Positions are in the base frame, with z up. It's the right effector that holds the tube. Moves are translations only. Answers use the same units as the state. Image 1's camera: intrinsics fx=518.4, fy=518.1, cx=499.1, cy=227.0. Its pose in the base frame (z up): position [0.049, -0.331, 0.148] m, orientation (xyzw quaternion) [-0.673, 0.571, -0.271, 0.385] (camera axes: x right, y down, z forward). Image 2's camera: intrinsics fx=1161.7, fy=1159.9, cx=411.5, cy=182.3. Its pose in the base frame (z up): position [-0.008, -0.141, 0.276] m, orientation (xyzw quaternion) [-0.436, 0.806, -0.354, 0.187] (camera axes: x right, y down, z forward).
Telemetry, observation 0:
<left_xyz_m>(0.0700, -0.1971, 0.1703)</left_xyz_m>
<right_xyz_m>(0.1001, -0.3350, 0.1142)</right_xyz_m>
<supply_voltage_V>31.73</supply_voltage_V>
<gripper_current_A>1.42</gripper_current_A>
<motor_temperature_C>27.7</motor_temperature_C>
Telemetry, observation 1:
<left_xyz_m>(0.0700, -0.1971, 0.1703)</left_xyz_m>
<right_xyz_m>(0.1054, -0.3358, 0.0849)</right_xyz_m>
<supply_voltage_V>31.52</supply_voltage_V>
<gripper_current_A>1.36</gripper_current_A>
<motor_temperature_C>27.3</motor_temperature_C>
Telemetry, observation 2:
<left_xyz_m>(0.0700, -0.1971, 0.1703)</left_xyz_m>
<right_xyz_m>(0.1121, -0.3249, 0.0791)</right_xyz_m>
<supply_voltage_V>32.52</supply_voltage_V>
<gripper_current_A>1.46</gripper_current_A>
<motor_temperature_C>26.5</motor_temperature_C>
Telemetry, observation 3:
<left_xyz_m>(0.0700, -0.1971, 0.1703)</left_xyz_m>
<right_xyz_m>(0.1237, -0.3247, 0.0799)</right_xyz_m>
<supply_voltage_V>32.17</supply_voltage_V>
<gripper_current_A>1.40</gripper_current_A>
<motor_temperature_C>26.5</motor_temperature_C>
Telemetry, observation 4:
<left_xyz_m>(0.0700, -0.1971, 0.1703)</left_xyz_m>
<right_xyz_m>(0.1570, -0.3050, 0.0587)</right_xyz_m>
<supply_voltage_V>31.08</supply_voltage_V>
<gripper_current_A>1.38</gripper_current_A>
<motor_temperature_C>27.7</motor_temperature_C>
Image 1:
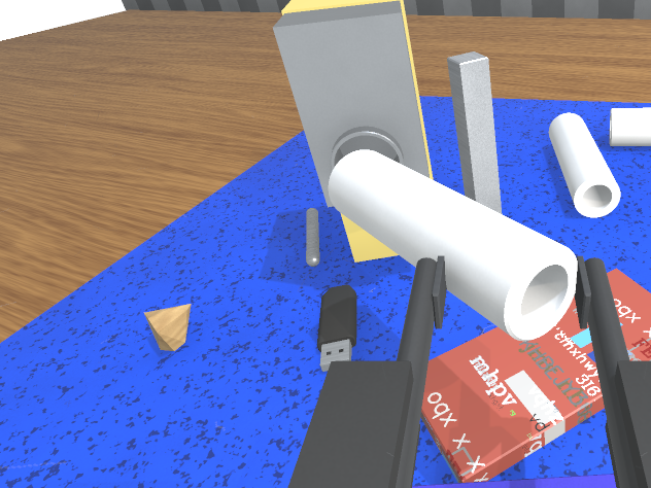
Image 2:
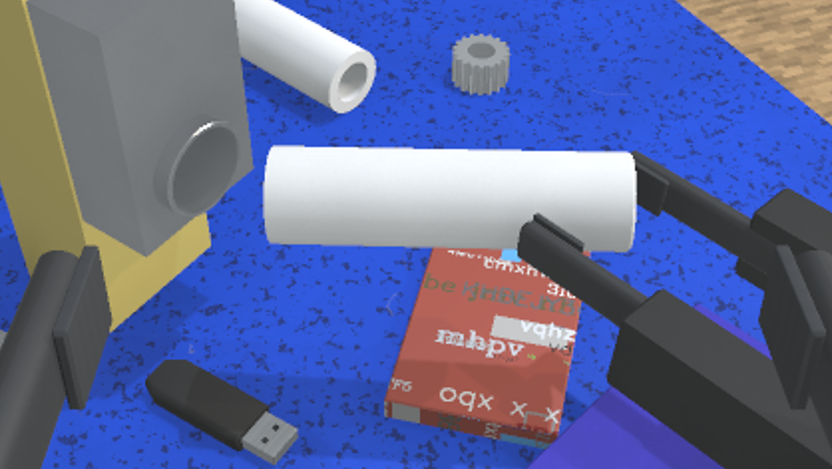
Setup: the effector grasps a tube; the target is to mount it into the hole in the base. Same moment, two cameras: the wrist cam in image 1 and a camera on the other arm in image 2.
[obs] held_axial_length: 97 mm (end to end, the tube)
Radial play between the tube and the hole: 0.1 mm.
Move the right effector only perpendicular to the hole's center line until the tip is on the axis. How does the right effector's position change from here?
(0.0001, -0.0002, -0.0044)
